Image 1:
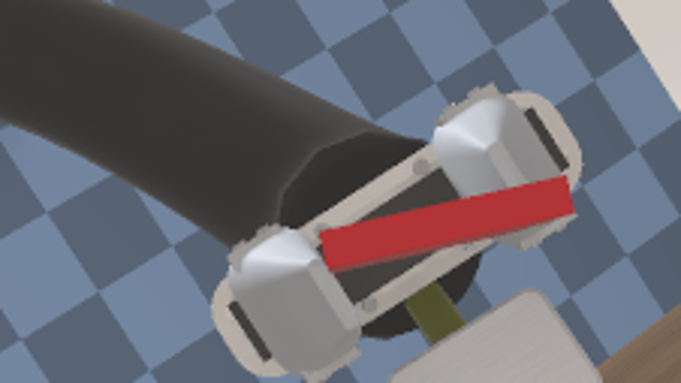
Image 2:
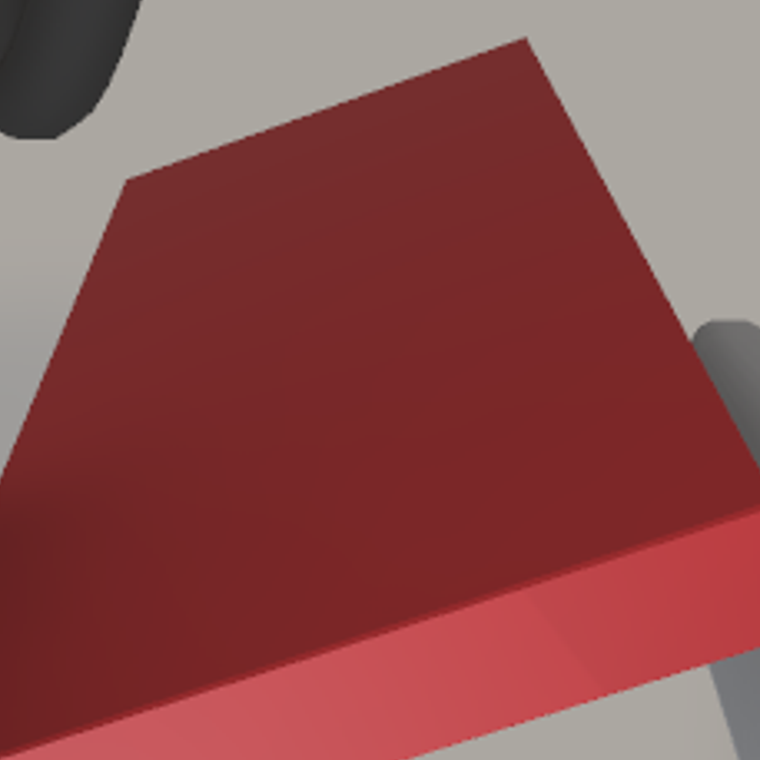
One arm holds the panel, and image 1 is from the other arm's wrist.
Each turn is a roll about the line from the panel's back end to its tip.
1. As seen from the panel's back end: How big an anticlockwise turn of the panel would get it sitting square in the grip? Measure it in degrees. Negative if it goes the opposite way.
-20
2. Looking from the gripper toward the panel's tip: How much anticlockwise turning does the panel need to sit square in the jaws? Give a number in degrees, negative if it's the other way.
-20
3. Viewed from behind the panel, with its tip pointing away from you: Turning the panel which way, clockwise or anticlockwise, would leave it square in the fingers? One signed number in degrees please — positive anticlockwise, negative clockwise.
-20
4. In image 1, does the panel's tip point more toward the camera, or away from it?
toward
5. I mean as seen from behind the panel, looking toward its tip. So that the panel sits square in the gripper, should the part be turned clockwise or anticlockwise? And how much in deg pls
clockwise, 20°
